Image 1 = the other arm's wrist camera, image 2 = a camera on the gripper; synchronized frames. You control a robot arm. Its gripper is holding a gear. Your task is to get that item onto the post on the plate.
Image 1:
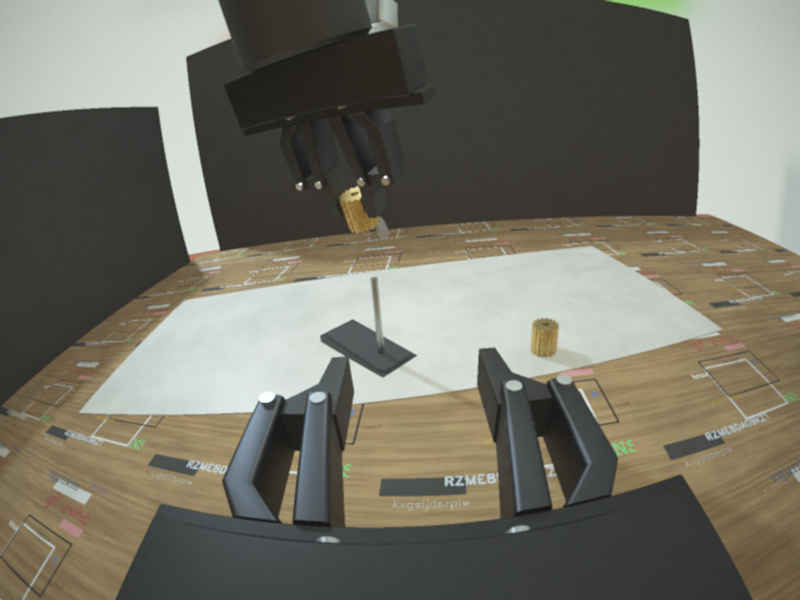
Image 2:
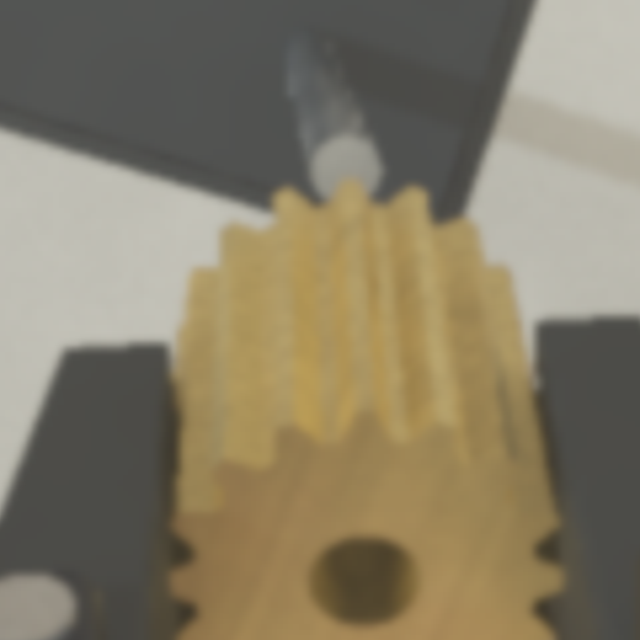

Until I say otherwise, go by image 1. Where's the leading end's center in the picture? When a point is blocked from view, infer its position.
(364, 224)

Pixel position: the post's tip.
(374, 278)

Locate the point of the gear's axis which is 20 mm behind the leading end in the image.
(355, 197)

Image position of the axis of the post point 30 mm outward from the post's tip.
(370, 236)

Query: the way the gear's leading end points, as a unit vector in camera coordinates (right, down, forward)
[0.22, 0.71, 0.67]

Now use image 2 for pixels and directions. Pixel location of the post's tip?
(346, 170)

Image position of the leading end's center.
(349, 329)

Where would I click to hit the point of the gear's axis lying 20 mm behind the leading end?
(362, 547)

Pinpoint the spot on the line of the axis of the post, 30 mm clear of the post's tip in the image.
(377, 266)

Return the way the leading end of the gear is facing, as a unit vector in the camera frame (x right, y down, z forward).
[0.00, -0.41, 0.91]

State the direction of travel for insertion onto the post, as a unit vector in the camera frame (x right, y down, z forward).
[-0.03, -0.12, 0.99]

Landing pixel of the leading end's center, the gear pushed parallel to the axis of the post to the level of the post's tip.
(316, 193)

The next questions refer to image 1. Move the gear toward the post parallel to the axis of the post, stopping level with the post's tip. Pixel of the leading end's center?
(370, 278)

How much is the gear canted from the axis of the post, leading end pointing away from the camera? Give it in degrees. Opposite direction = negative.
+14

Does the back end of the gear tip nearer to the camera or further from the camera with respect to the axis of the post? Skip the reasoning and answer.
Nearer

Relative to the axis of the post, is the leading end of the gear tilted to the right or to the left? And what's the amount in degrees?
Right, 11°

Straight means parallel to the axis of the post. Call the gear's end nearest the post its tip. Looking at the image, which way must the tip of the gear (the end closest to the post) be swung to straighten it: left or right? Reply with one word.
left

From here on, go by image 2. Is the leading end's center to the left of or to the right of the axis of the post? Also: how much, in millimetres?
Left, 2.2 mm
